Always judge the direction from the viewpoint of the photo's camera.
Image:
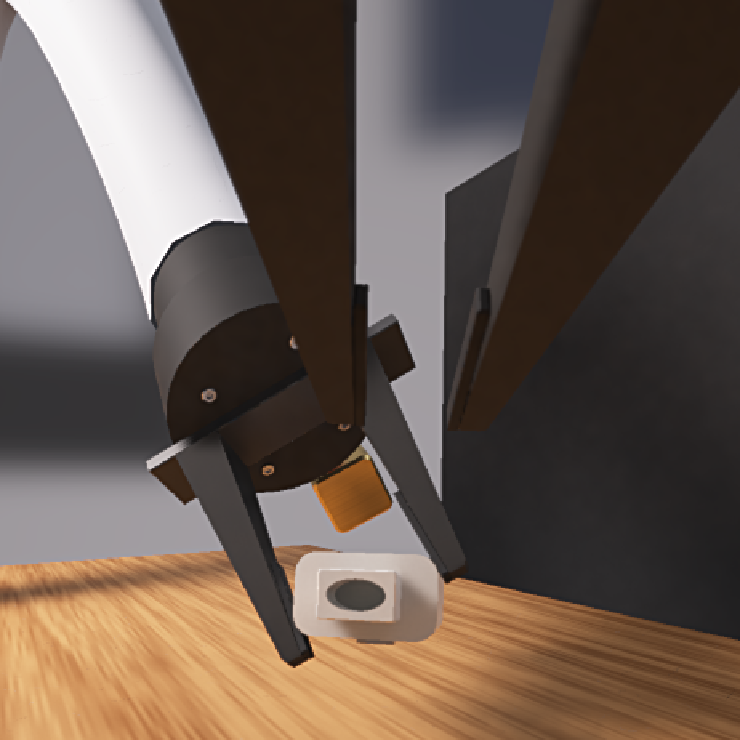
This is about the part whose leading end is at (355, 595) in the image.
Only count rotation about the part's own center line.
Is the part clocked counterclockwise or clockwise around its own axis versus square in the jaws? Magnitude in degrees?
31 degrees clockwise
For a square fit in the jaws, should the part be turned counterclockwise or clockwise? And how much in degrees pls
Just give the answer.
31 degrees counterclockwise
